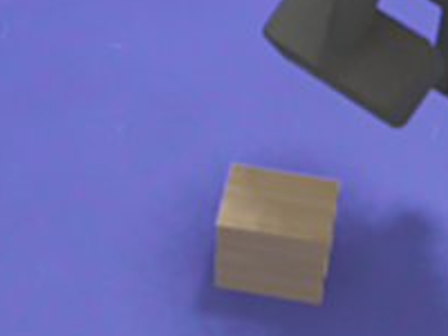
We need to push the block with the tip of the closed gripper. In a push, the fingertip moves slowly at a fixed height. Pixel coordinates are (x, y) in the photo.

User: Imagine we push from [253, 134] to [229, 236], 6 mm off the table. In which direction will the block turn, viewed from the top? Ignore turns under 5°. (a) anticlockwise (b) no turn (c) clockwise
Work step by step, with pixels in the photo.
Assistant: In the photo, it goes mostly down.
The center of mass is at [276, 234]. Projected to the push's height, it's at [274, 256].
The push's line passes left of the center of mass.
Pushing down, left of the center of mass, turns it counterclockwise.
Answer: a
